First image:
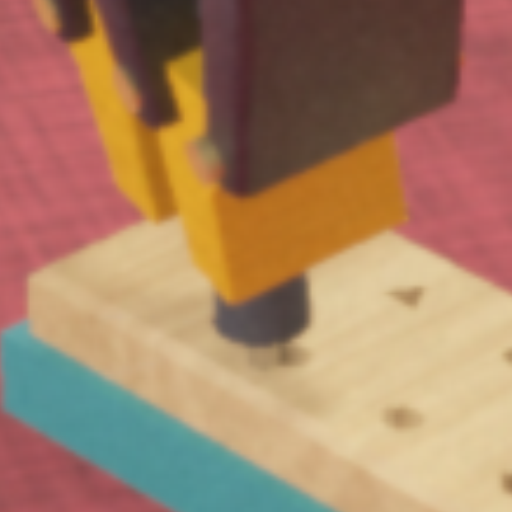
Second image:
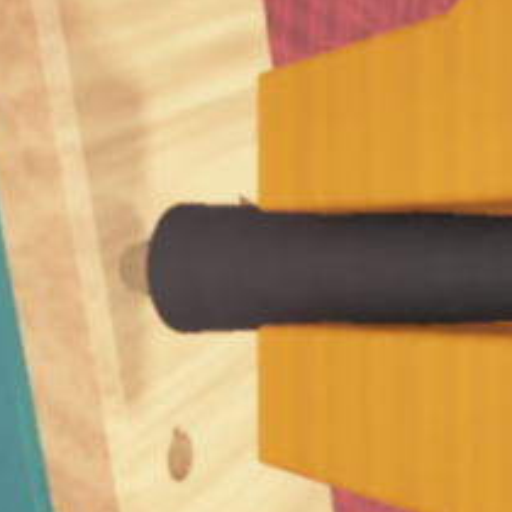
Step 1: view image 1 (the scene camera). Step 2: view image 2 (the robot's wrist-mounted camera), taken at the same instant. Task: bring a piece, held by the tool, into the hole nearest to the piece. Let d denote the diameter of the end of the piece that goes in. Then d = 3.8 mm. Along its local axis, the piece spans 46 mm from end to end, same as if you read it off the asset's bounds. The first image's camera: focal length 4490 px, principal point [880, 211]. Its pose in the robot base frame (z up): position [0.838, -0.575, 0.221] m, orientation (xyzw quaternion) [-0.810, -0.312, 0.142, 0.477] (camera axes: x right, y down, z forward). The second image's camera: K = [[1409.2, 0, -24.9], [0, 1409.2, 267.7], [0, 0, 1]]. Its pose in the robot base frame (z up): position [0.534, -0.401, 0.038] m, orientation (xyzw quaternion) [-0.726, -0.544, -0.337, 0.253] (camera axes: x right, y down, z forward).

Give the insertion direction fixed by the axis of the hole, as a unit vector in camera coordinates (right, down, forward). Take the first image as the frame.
[-0.07, 0.86, 0.51]
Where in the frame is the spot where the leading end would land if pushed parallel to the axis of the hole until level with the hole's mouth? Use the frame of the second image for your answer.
[130, 267]
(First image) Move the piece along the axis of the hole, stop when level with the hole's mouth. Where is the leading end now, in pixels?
[265, 361]
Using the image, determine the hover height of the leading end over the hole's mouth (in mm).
0.2 mm
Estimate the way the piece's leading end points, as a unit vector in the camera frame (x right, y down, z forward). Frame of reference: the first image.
[-0.03, 0.85, 0.53]
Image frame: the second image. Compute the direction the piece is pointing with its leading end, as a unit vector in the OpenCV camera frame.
[-0.73, 0.00, 0.68]
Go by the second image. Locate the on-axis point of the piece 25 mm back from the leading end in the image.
[439, 268]
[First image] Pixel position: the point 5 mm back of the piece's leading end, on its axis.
[262, 318]
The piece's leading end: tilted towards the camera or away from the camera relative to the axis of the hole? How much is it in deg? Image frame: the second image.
Away, 3°
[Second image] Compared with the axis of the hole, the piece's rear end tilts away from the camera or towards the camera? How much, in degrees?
Towards, 3°
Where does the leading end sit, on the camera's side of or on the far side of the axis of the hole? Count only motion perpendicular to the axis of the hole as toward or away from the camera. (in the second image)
Camera's side
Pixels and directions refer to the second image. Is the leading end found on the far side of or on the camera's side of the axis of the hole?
Camera's side
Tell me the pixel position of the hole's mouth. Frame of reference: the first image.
[290, 355]
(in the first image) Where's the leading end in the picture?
[265, 359]
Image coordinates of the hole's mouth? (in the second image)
[150, 268]
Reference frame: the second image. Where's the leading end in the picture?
[133, 267]
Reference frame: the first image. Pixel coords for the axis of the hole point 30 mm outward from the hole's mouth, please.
[290, 94]
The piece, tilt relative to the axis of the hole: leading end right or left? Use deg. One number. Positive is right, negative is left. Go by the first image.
3
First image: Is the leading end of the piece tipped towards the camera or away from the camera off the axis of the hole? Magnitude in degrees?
Away, 1°
